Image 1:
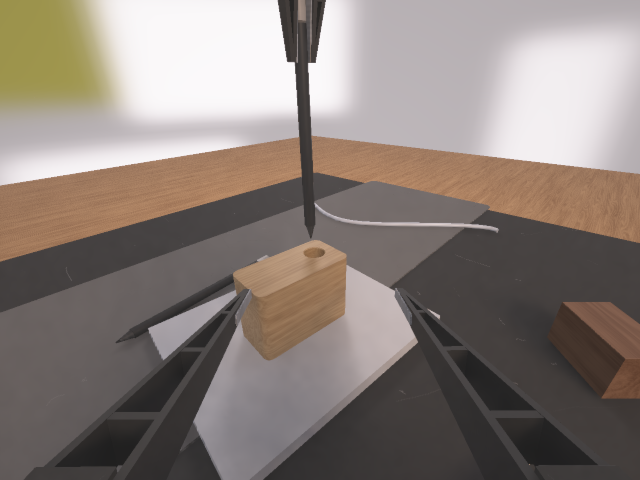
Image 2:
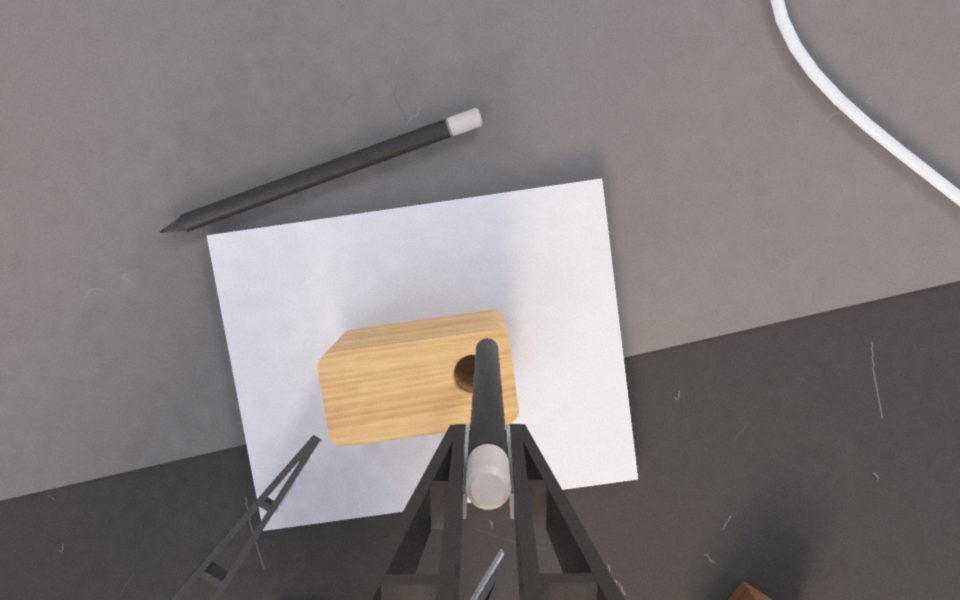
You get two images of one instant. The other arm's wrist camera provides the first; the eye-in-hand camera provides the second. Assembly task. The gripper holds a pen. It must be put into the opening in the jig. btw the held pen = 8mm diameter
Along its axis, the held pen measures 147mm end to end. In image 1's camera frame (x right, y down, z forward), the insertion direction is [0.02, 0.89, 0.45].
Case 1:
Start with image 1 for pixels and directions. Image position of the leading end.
(310, 238)

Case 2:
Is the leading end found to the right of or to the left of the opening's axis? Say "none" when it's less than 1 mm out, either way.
left

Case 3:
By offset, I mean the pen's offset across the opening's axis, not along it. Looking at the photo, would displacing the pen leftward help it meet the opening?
No

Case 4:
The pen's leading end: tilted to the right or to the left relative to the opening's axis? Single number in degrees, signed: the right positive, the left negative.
1.1

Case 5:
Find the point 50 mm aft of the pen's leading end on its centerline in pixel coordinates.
(307, 172)

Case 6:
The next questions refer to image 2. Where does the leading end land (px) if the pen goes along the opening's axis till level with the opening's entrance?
(486, 341)

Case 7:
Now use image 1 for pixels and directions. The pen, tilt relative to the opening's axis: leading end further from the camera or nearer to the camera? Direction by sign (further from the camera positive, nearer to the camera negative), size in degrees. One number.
-0.6

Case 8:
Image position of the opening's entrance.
(314, 252)

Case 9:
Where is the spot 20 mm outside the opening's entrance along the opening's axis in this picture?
(313, 226)

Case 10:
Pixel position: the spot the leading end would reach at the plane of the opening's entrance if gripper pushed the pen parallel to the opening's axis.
(311, 243)

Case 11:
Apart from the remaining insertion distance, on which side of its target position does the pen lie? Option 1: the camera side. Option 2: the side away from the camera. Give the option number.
2

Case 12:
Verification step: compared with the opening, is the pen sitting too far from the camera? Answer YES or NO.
YES

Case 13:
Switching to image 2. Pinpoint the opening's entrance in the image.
(473, 374)

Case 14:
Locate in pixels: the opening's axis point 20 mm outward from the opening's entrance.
(473, 387)

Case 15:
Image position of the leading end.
(487, 343)

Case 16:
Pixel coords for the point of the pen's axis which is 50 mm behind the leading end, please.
(487, 372)

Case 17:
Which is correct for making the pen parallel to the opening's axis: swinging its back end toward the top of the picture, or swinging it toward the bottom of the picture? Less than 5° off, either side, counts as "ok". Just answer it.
ok

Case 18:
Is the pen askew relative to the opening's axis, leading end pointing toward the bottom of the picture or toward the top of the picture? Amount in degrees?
down, 1.1°

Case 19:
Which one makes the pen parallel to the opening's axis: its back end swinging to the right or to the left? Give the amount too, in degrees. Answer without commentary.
right, 0.6°
